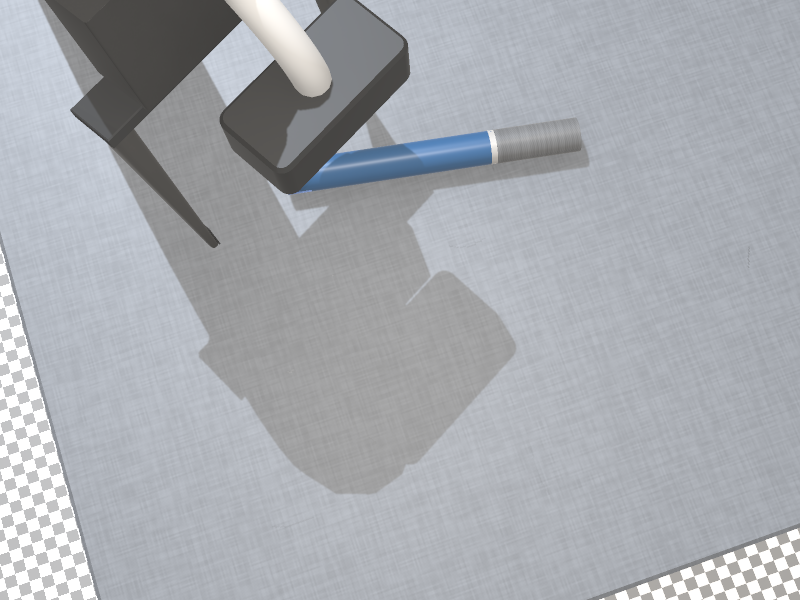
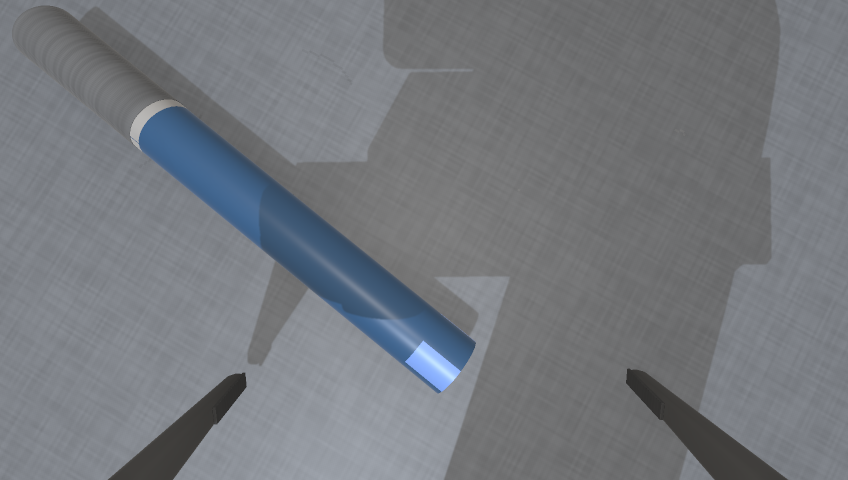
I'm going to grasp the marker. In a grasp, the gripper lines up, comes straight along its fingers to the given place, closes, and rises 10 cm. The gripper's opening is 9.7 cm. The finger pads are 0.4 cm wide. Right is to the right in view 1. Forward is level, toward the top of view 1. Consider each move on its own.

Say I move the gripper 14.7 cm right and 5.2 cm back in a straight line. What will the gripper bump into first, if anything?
The marker

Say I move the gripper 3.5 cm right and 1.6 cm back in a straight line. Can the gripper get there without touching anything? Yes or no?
Yes

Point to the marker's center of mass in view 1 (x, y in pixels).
[433, 156]

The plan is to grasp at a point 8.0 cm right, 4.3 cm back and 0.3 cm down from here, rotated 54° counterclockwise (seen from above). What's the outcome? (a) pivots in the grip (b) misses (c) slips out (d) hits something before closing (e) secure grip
d

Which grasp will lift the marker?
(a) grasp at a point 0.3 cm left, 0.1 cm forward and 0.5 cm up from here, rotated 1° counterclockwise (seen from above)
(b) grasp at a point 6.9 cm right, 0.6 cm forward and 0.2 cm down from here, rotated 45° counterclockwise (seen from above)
(b)

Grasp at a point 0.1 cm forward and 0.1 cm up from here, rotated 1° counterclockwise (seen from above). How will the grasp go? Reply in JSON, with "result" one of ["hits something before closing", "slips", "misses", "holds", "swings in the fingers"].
{"result": "slips"}
